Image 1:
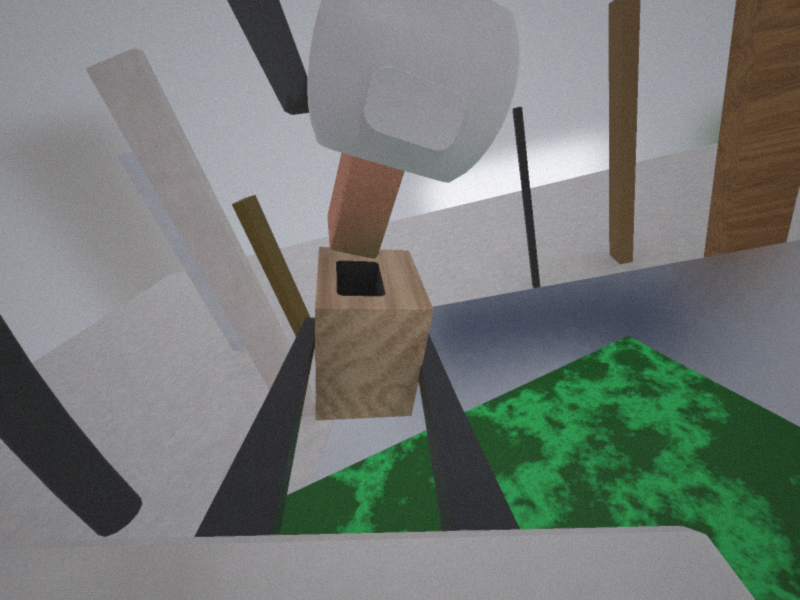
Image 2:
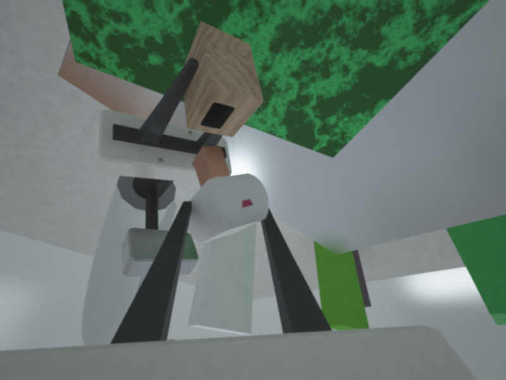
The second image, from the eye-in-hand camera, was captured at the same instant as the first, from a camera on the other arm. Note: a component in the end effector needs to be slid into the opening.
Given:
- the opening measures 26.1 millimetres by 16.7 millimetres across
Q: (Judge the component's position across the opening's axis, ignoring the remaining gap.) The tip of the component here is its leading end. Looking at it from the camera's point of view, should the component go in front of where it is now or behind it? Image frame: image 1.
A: behind
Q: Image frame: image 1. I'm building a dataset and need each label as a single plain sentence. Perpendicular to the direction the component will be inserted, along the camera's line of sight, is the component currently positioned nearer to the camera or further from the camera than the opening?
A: It is positioned nearer to the camera.
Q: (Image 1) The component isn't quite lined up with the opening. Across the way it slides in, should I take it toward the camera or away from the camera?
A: away
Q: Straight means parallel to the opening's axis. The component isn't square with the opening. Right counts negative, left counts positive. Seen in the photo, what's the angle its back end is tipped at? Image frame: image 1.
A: -11°
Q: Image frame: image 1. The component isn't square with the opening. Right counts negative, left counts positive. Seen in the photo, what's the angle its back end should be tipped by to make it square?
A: 11°
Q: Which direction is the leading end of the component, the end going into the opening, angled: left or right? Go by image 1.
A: left
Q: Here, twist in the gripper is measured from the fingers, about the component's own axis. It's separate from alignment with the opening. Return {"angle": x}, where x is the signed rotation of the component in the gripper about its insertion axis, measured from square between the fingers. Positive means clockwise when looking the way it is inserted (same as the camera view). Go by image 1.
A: {"angle": 23}
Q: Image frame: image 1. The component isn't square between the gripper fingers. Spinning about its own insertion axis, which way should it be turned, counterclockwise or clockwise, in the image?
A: counterclockwise
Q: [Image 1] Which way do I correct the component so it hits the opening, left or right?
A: right
